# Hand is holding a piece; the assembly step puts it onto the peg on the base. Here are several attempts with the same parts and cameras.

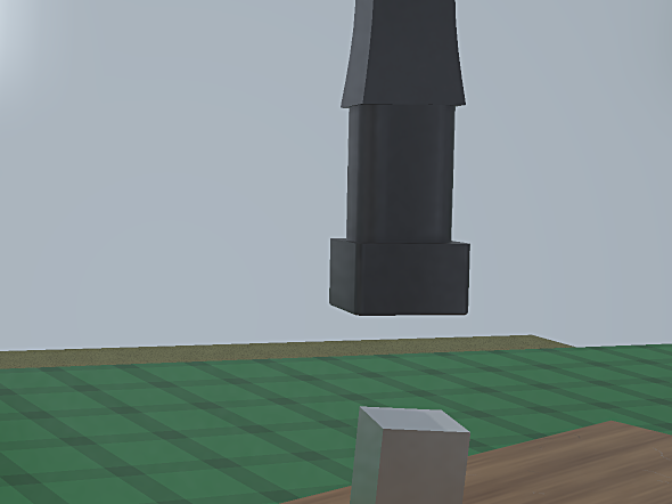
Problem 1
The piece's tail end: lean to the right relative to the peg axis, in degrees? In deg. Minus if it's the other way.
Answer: -4
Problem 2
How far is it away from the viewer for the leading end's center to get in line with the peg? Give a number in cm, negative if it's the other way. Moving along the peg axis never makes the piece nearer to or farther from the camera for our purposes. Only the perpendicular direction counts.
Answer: -1.5
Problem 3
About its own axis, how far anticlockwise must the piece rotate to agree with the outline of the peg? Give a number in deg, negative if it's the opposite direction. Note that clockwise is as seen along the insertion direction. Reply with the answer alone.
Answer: 0
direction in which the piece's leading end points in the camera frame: [-0.01, 0.99, 0.10]
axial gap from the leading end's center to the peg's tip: 1.6 cm

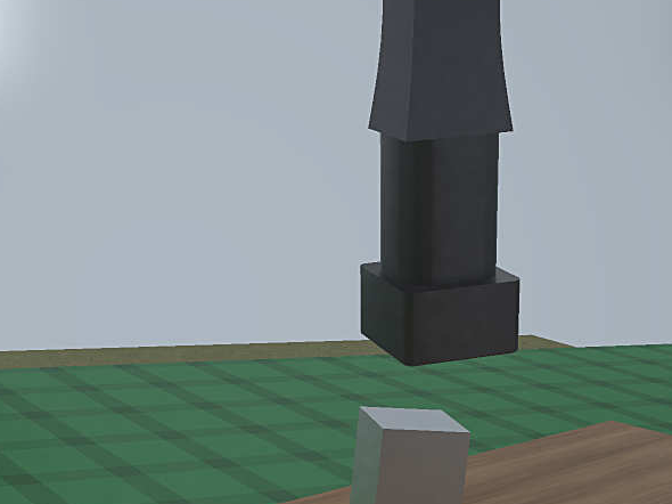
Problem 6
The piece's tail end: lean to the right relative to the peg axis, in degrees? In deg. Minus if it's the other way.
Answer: -5
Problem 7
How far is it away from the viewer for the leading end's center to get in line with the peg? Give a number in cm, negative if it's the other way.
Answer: -0.2
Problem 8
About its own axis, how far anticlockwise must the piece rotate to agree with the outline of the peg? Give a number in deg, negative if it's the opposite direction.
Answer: -8
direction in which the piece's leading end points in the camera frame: [0.05, 0.96, 0.29]
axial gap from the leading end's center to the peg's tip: 1.3 cm

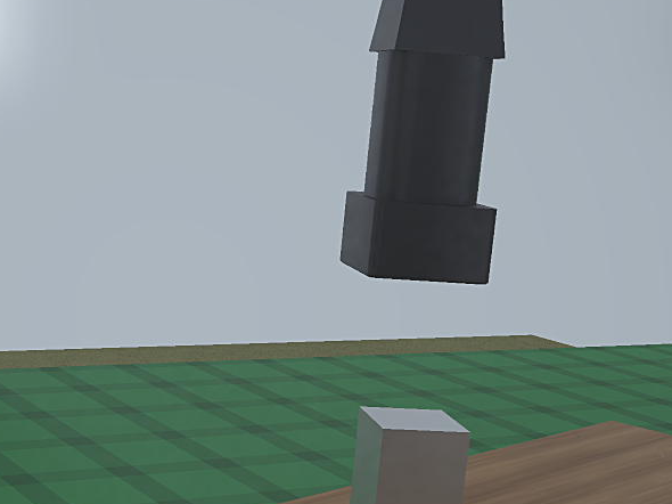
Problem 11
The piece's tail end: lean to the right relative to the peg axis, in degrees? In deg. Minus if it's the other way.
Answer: 0
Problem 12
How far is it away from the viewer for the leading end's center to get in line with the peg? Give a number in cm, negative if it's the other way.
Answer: -0.1
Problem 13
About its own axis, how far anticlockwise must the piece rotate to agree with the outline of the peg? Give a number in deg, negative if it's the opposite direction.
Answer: 0
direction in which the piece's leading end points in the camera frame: [-0.08, 0.98, 0.16]
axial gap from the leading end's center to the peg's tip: 2.4 cm

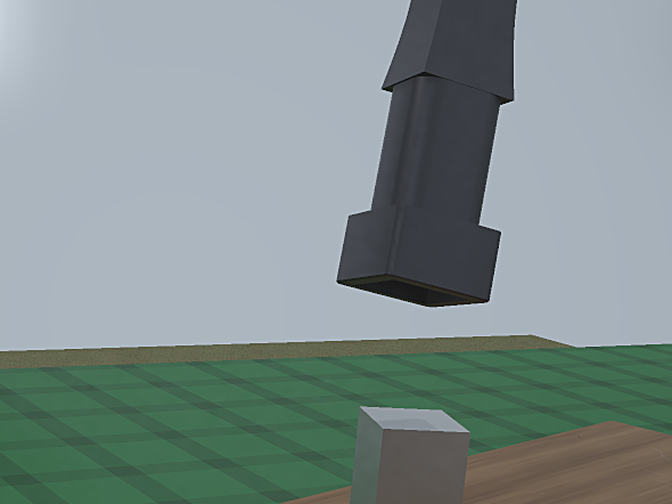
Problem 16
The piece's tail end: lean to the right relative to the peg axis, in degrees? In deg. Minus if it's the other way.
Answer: 4
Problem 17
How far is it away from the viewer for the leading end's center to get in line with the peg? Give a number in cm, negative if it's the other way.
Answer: -0.9
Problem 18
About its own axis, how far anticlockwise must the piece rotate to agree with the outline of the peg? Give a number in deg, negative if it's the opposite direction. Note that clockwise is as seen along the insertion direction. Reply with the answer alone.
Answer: -11
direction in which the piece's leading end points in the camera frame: [-0.20, 0.97, -0.11]
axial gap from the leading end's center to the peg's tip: 2.0 cm

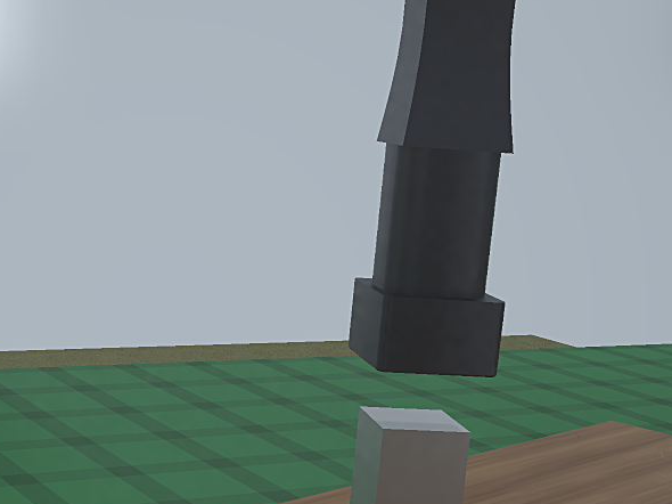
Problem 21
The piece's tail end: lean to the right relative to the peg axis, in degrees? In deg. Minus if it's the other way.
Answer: 0
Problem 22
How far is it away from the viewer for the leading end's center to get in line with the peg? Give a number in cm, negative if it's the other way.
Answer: 0.0
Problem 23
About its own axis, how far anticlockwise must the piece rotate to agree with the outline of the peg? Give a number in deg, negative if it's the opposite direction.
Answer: 0
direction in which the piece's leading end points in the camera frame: [-0.07, 0.98, 0.17]
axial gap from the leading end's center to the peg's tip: 1.0 cm

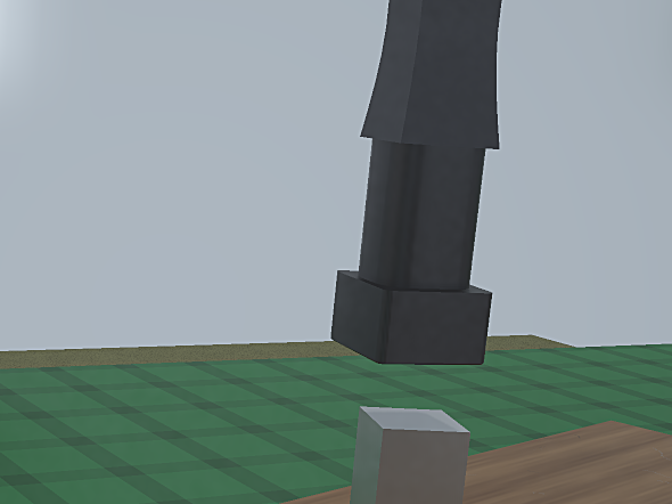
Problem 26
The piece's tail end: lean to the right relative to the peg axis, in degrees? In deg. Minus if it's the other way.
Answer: 0
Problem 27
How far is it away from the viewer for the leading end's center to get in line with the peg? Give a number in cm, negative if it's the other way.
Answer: -0.6
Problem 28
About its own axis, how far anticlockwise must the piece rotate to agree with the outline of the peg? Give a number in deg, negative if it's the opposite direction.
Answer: -10
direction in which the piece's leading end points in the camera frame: [-0.08, 0.98, 0.18]
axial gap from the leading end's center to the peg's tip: 1.0 cm
